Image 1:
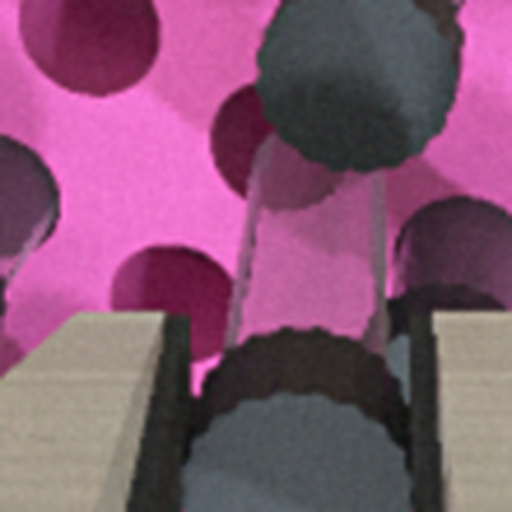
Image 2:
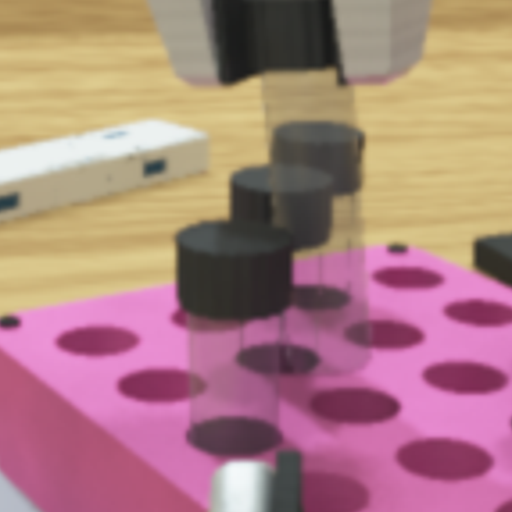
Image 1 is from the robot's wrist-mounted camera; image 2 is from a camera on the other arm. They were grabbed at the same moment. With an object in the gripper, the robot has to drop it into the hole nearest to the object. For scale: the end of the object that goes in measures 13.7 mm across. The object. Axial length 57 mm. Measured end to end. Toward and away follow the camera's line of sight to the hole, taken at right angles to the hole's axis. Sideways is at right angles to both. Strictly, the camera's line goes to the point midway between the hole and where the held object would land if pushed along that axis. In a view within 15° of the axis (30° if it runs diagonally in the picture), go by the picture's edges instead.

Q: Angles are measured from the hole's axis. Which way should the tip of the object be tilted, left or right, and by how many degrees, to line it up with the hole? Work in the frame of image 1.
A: Right, 7 degrees
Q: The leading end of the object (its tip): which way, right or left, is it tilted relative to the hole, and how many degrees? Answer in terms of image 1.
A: Left, 7°
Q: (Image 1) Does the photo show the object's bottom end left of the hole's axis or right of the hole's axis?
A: right
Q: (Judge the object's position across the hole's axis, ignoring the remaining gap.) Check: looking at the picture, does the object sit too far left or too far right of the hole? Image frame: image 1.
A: Too far right
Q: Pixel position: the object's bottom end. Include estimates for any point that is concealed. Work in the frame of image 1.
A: (318, 176)
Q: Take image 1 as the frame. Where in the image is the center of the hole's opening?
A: (279, 146)
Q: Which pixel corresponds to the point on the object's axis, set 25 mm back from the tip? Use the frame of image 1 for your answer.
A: (310, 289)
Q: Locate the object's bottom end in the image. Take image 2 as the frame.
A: (330, 364)
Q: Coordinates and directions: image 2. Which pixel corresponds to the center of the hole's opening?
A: (355, 405)
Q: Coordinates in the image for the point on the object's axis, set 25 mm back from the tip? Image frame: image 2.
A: (318, 212)
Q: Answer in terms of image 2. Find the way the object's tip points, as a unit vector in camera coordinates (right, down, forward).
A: [0.07, 0.89, 0.45]
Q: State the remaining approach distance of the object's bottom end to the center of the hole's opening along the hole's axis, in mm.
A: 6.0 mm
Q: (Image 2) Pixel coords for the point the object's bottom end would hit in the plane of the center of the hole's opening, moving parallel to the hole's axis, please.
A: (329, 398)
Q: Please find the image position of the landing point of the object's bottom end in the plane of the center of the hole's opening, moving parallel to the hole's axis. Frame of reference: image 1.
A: (326, 153)
